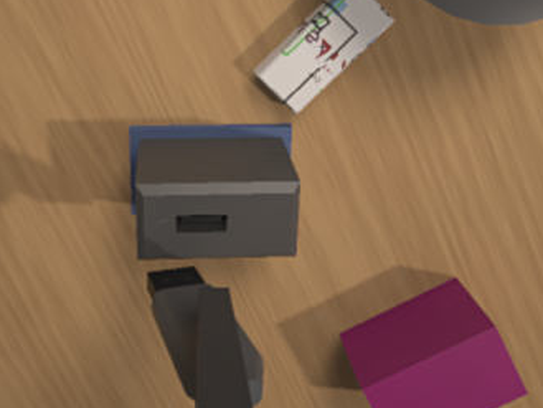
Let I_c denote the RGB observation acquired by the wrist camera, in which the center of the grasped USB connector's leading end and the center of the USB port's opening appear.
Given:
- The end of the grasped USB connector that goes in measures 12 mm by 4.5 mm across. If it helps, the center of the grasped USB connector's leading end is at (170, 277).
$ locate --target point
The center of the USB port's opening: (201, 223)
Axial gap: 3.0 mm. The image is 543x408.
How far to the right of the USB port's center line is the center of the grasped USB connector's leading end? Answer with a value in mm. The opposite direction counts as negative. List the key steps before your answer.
Tip at (170, 277), USB port at (201, 223)
Gap along the axis ≈ 3.0 mm
Pushed straight in, it lands at (170, 269)
Its miss has a component of 32.9 px to the left
Scale that way ≈ 4.11 px/mm
Offset = 32.9 / 4.11 = 8.0 mm
Final answer: -8.0
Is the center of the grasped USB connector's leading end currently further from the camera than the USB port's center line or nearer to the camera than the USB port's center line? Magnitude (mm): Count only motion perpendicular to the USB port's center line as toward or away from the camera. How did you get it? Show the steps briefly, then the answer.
Tip at (170, 277), USB port at (201, 223)
Gap along the axis ≈ 3.0 mm
Pushed straight in, it lands at (170, 269)
Its miss has a component of 43.6 px further from the camera
Scale that way ≈ 3.57 px/mm
Offset = 43.6 / 3.57 = 12.2 mm
Final answer: 12.2 mm further
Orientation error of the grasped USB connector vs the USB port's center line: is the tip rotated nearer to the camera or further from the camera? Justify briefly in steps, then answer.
Tip at (170, 277)
20 mm back along its center line: (194, 320)
If it were straight, that would be at (171, 340)
The difference has a component of 15.3 px nearer to the camera
At about 3.98 px/mm, that's 15.3 / 3.98 = 3.8 mm
Its rear end leans asin(3.8 / 20) = 11° that way, so its tip points further from the camera
Final answer: further
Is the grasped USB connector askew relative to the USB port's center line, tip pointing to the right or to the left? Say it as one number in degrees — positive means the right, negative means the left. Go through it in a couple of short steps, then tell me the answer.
Tip at (170, 277)
20 mm back along its center line: (194, 320)
If it were straight, that would be at (171, 340)
The difference has a component of 24.0 px to the right
At about 4.8 px/mm, that's 24.0 / 4.8 = 5.0 mm
Its rear end leans asin(5.0 / 20) = 14° that way, so its tip points to the left
Final answer: -14
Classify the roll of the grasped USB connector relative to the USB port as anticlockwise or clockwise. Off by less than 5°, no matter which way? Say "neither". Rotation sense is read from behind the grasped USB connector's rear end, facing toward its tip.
neither
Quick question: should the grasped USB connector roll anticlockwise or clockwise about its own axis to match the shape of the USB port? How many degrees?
2° anticlockwise
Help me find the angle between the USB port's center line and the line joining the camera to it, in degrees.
33
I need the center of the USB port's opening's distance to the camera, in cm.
14.9 cm
